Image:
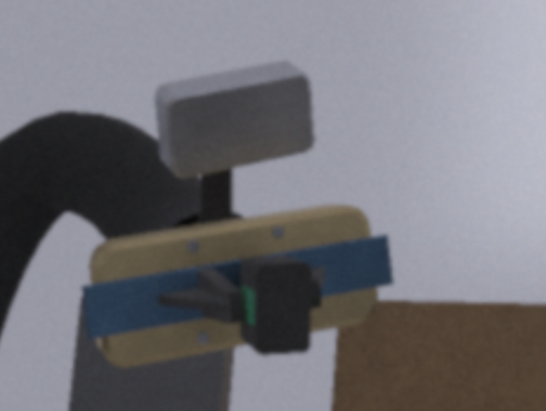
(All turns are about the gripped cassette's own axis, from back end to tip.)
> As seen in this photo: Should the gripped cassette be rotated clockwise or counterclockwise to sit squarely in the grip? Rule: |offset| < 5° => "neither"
counterclockwise

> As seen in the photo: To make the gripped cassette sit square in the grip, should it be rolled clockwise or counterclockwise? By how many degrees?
counterclockwise, 7°
